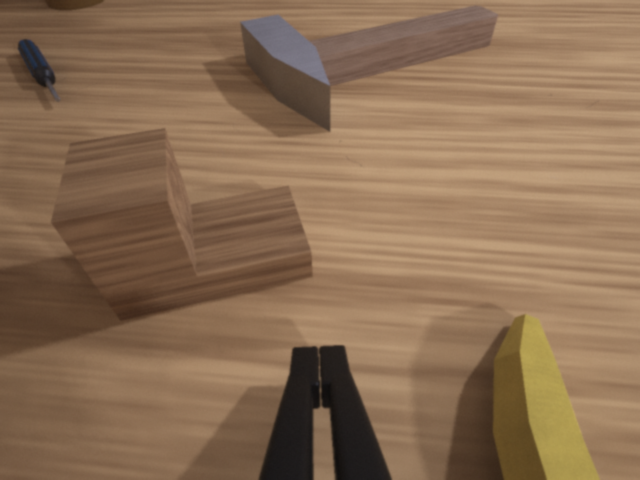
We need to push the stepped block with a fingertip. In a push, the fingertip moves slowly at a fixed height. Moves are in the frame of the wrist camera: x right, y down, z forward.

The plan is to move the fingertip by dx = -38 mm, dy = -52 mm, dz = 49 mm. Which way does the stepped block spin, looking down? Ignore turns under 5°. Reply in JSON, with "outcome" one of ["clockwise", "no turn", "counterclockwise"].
{"outcome": "counterclockwise"}
